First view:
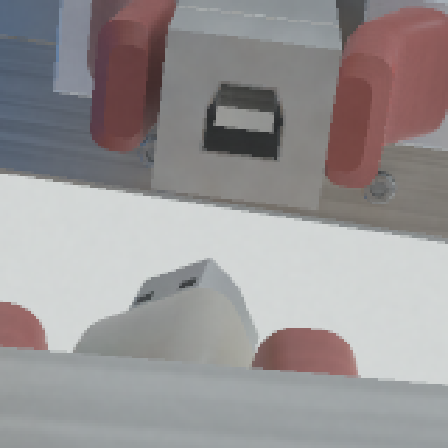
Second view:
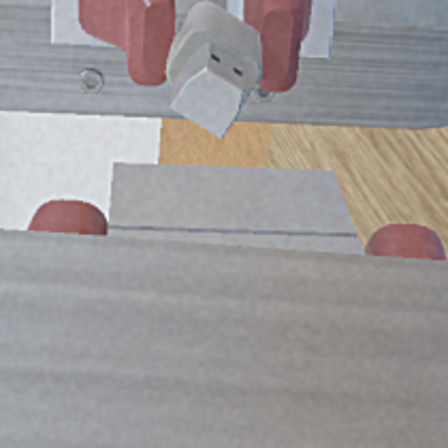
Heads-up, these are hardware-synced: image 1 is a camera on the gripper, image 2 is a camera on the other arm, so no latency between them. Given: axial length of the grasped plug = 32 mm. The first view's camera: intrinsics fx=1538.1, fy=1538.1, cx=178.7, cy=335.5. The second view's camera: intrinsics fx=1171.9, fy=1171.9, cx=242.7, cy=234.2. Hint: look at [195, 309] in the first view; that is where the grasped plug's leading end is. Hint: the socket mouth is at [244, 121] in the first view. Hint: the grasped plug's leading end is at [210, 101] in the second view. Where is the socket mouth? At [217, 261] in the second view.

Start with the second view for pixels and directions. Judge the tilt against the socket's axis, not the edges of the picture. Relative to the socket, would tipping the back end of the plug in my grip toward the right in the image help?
No

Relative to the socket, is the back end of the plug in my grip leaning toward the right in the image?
Yes

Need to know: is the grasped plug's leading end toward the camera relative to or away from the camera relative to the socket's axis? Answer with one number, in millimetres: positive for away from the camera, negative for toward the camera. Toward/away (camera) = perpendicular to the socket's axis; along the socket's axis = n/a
+2

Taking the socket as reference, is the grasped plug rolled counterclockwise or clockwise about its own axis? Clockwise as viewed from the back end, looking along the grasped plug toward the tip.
Counterclockwise

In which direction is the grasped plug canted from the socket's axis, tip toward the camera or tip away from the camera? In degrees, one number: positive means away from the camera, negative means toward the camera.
+0.9

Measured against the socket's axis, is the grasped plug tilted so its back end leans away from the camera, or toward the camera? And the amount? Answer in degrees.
Toward, 0.9°

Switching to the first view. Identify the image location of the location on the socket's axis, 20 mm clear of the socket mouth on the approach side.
[237, 172]

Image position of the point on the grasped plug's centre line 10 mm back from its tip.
[175, 354]

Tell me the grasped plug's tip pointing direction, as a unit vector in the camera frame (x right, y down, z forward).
[0.15, -0.34, 0.93]

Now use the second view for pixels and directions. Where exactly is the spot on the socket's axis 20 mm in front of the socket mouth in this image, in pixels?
[207, 177]

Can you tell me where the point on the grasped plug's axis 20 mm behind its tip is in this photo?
[215, 55]

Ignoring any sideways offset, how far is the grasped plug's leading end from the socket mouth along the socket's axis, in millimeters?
52 mm

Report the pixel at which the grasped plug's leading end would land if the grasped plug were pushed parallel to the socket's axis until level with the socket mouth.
[238, 284]

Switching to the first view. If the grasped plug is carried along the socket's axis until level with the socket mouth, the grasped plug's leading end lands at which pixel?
[224, 137]

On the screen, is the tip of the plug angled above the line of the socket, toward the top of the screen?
No

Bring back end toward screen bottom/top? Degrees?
Toward screen bottom, 2.3°
